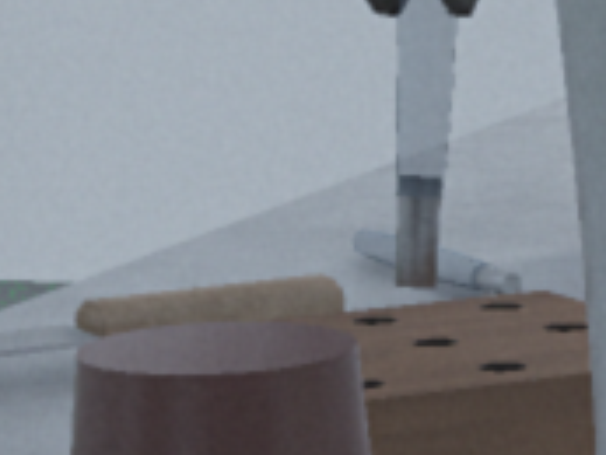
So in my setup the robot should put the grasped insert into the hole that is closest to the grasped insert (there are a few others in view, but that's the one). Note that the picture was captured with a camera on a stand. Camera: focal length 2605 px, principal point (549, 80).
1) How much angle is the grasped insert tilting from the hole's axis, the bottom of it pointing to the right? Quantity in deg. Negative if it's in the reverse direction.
-4
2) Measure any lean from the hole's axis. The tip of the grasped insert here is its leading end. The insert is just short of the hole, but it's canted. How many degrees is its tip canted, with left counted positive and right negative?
+4°
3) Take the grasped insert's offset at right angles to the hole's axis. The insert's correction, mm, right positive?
2.7 mm
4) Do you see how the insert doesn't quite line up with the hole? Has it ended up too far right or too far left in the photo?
It's ended up too far left.
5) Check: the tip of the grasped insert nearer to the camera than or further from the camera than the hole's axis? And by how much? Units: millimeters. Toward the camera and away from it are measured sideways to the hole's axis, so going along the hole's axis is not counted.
Can't tell exactly from this view: somewhere between 1.0 mm further and 13.0 mm further. A closer look or another angle would help.
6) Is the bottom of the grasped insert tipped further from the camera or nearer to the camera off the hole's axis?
Nearer
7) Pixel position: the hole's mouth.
(435, 342)
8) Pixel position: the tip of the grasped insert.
(415, 286)
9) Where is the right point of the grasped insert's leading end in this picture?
(436, 287)
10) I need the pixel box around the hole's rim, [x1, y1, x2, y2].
[412, 338, 458, 346]
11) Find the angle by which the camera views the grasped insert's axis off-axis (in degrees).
87
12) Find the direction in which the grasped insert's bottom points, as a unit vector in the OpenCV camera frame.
[-0.04, 1.00, -0.03]
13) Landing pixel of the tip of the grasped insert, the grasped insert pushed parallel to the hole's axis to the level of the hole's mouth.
(416, 338)
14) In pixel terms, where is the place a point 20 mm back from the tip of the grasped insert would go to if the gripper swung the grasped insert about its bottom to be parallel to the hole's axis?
(411, 148)
